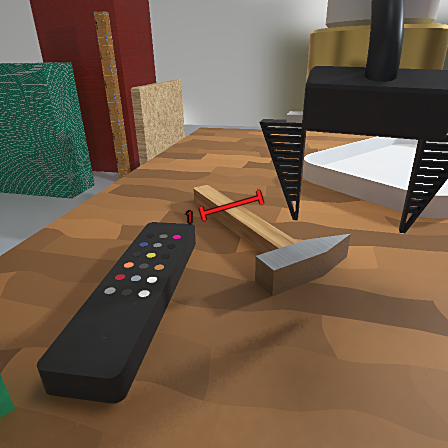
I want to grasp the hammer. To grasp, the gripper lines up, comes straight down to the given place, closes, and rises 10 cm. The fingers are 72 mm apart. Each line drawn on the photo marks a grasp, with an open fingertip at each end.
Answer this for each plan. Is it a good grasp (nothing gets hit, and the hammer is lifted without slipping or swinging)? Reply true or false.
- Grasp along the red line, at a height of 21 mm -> false
